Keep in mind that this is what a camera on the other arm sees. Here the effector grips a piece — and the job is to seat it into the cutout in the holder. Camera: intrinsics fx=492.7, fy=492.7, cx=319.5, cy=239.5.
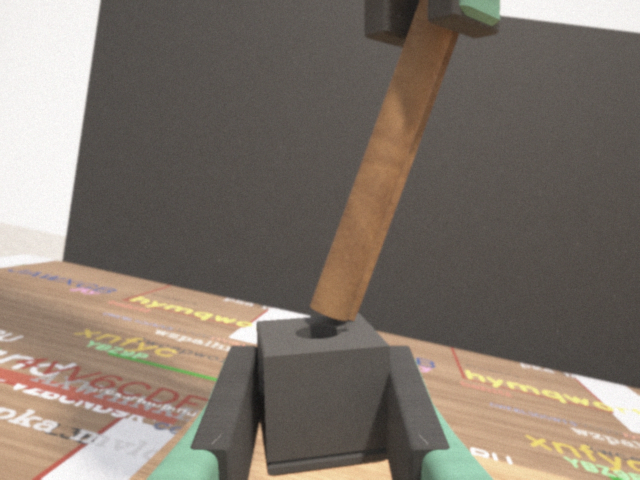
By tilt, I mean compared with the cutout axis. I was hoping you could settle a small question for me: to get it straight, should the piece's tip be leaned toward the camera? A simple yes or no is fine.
No
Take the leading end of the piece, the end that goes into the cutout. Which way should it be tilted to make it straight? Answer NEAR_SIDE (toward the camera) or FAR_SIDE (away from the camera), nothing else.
FAR_SIDE
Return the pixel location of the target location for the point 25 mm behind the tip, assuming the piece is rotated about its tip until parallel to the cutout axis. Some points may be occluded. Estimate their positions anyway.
[327, 192]
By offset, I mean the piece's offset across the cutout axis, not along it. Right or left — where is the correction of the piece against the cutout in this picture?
Left
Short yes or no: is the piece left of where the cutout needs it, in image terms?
No
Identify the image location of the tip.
[329, 312]
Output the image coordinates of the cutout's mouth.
[317, 331]
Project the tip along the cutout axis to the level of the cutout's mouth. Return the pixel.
[329, 322]
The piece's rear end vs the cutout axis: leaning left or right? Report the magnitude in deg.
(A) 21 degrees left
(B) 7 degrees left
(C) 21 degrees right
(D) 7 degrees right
C
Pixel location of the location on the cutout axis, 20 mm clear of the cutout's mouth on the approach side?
[315, 231]
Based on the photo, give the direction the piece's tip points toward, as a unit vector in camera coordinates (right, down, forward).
[-0.34, 0.94, 0.05]
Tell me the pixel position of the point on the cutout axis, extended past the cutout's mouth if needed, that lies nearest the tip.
[317, 320]
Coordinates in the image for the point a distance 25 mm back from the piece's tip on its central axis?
[370, 199]
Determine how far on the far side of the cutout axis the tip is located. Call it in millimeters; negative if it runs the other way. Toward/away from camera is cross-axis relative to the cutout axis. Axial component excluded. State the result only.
5.4
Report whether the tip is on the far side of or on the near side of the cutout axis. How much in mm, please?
Far side, 5.4 mm
